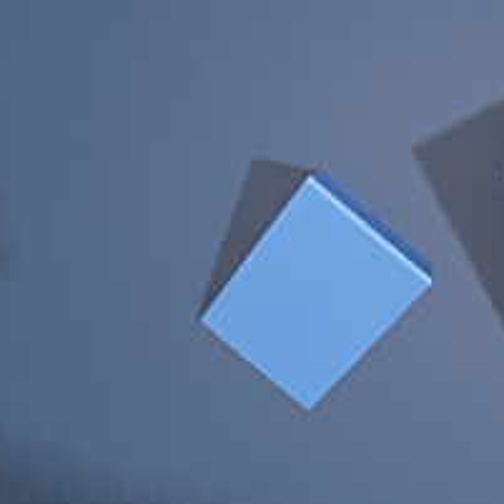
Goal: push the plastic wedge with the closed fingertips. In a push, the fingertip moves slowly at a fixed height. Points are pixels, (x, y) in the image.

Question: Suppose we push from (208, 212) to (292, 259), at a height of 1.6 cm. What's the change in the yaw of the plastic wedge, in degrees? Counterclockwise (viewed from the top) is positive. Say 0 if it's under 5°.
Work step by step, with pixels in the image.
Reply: In the image, it goes mostly right.
The center of mass is at (328, 277).
The push's line passes through the center of mass.
Pushing right, through the center of mass, slides it with almost no turn.
Answer: 0
